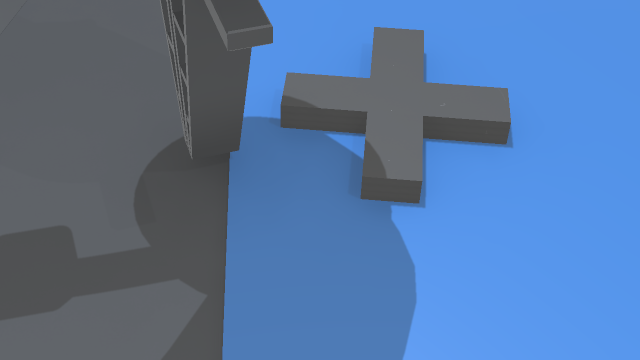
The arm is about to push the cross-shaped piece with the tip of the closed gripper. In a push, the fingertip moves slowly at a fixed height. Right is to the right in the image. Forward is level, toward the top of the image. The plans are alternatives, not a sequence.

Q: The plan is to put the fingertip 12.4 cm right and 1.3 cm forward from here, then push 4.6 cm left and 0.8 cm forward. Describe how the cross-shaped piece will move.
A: It slides along with almost no turn.

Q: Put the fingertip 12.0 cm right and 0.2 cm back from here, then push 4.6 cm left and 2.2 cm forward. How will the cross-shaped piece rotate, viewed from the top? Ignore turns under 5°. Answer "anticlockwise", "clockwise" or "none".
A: anticlockwise

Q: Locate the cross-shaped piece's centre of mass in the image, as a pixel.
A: (394, 107)

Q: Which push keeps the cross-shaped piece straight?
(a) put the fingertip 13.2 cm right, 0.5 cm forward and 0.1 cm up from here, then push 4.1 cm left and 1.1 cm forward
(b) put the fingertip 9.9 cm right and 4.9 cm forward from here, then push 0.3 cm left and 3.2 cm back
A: (a)

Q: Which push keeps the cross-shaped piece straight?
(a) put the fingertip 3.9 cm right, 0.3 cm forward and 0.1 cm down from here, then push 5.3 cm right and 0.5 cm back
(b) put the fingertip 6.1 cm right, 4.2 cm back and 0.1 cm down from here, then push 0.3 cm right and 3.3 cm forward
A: (b)

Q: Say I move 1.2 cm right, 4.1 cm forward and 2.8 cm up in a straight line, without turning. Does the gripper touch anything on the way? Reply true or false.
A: false

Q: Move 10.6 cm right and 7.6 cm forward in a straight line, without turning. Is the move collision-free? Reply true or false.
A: false

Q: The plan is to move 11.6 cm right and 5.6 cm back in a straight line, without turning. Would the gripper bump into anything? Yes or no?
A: Yes
